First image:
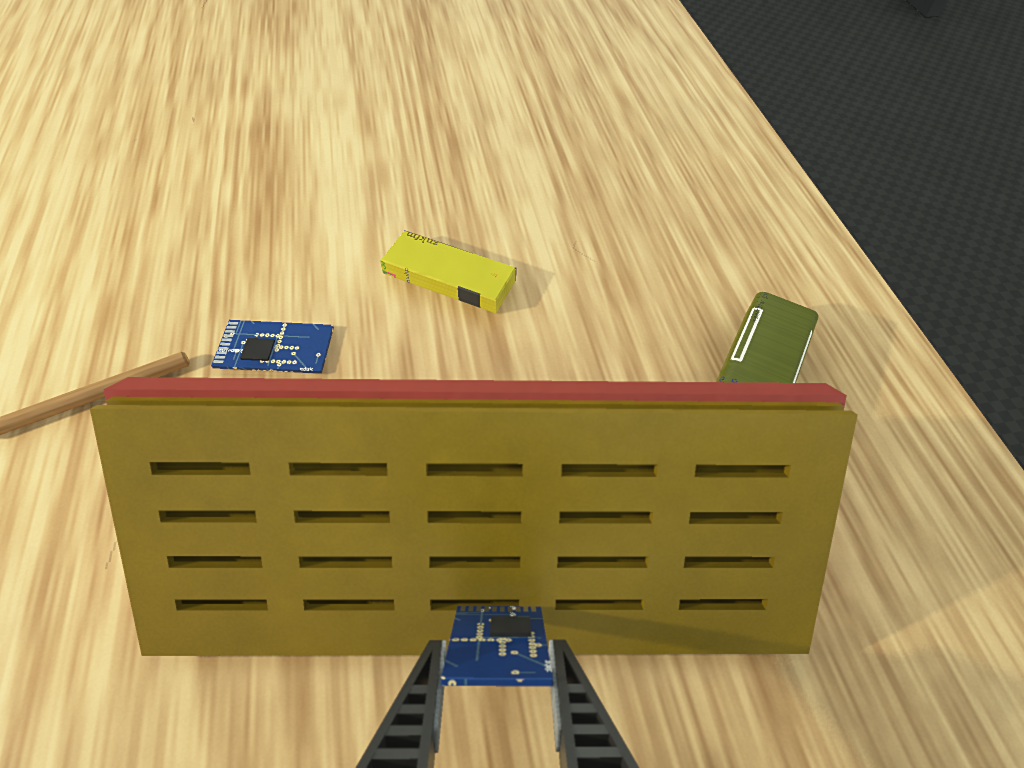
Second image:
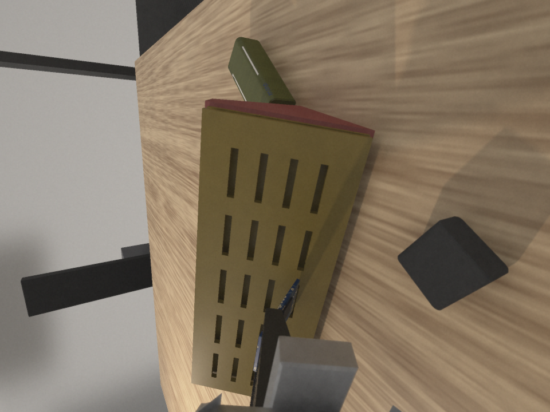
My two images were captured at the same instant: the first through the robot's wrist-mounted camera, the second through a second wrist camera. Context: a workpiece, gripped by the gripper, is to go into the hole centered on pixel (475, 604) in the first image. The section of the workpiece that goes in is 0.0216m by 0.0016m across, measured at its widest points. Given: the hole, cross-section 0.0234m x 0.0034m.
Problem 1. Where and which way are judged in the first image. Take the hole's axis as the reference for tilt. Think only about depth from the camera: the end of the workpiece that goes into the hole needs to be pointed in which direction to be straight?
Toward the camera
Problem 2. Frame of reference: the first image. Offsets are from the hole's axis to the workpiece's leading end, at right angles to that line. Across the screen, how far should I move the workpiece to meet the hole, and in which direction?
6 mm to the left
